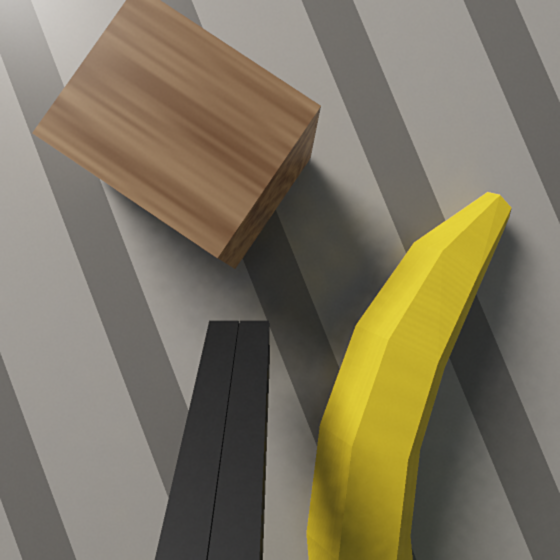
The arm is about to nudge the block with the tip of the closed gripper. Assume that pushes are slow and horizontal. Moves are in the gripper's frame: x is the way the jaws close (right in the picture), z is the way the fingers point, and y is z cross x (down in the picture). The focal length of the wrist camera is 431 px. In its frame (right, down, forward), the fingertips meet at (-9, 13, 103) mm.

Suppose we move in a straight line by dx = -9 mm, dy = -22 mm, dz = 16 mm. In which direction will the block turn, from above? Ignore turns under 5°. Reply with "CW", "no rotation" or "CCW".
no rotation

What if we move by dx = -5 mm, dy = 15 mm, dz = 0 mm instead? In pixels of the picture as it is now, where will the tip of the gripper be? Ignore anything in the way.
(224, 381)

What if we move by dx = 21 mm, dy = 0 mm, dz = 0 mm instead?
(330, 336)
